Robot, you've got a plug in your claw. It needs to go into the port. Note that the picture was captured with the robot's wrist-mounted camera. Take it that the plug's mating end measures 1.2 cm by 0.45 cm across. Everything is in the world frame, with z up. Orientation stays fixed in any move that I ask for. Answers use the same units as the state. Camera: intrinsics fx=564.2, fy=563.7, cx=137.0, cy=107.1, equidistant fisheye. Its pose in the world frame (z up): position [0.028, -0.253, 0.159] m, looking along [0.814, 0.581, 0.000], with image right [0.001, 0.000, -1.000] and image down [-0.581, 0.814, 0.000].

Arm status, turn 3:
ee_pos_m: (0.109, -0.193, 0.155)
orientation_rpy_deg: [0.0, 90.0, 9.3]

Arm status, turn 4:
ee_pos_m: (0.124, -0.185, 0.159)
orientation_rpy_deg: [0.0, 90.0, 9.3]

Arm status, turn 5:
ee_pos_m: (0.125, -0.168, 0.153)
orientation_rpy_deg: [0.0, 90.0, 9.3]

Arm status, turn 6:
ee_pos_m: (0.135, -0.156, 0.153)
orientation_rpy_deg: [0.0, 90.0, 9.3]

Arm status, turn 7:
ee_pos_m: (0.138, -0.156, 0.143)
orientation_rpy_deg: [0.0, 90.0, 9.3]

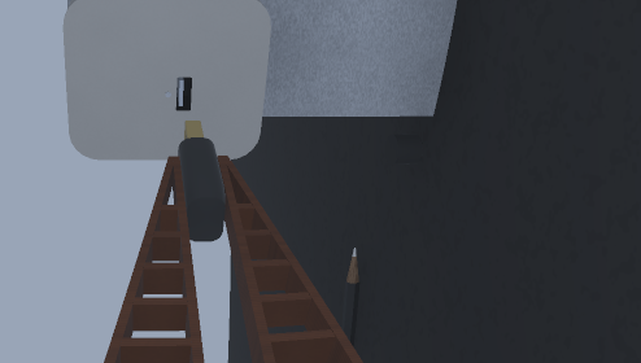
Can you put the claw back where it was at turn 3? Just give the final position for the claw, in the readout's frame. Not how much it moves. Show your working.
Now at (0.138, -0.156, 0.143)
Move by (-0.029, -0.037, 0.012)
x: 0.138 - 0.029 = 0.109
y: -0.156 - 0.037 = -0.193
z: 0.143 + 0.012 = 0.155
So: (0.109, -0.193, 0.155)
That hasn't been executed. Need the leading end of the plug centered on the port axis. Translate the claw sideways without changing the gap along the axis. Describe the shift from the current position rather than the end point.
(0.000, 0.000, 0.000)
